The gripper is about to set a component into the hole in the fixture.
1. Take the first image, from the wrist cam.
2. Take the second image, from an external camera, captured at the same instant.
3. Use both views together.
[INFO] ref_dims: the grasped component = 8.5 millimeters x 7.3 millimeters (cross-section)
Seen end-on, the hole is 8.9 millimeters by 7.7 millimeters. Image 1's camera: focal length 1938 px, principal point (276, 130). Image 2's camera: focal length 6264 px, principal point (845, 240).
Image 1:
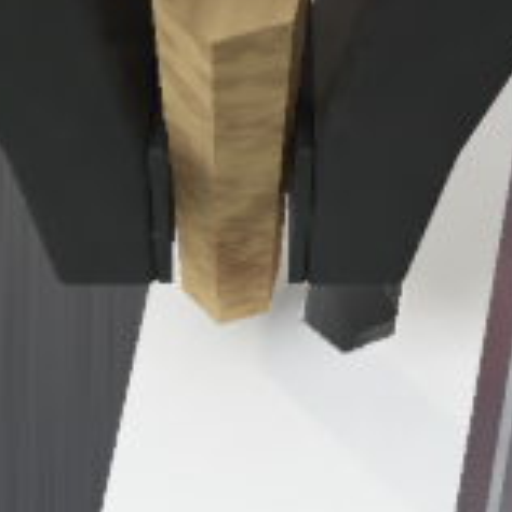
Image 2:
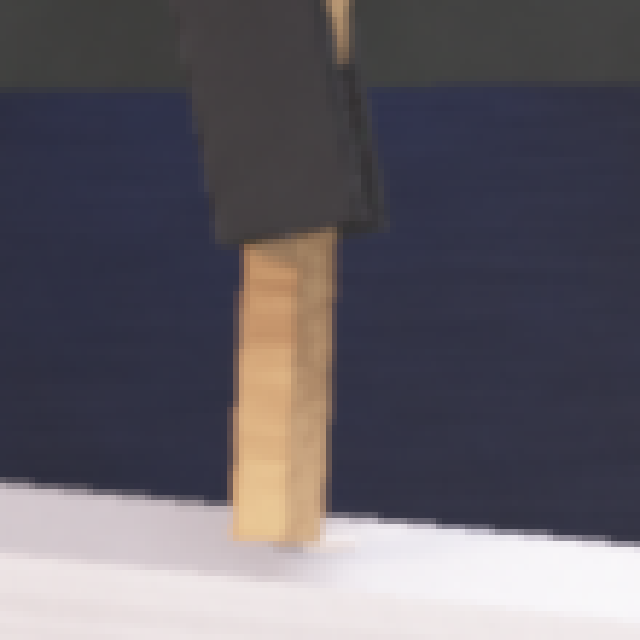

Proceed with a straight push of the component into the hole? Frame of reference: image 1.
No. Swing the component's back end 10.9 degrees to the left, pivoting on its tip. Twist it 2.9 degrees anticlockwise, as seen from its back end. Shift the component 9.9 mm to the right and 2.0 mm toward the bottom of the picture. Then slide it straight in.
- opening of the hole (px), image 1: (352, 301)
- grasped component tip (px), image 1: (231, 276)
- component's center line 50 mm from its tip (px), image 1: (232, 77)
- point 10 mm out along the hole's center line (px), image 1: (335, 274)
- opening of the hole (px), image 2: (313, 542)
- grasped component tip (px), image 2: (275, 541)
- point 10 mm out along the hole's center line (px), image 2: (317, 431)
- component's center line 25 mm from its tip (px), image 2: (289, 254)
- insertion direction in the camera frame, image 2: [-0.05, 0.99, 0.16]
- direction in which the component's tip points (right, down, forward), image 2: [-0.05, 1.00, -0.04]
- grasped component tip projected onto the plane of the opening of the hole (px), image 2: (275, 563)
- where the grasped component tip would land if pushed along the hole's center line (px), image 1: (235, 281)
